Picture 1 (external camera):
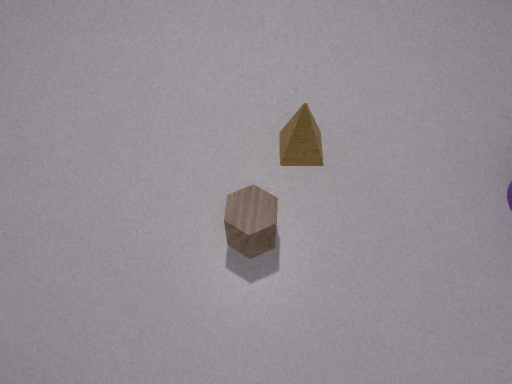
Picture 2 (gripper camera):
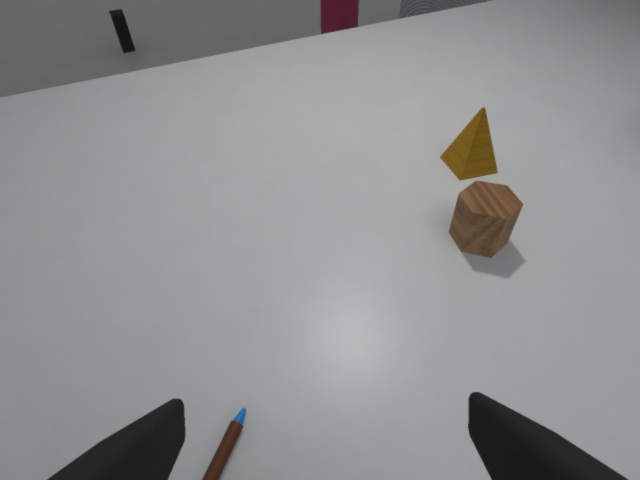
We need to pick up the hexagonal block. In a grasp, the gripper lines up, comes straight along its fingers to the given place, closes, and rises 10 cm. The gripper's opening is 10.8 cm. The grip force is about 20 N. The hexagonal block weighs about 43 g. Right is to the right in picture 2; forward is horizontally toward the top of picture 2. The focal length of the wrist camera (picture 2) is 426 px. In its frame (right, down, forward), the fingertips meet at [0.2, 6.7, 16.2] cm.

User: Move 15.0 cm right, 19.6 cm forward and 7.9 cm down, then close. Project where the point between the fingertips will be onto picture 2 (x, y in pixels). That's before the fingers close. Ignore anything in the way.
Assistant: [505, 218]

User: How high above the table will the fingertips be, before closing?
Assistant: 2.5 cm

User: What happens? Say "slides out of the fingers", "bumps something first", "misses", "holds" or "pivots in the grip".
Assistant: holds
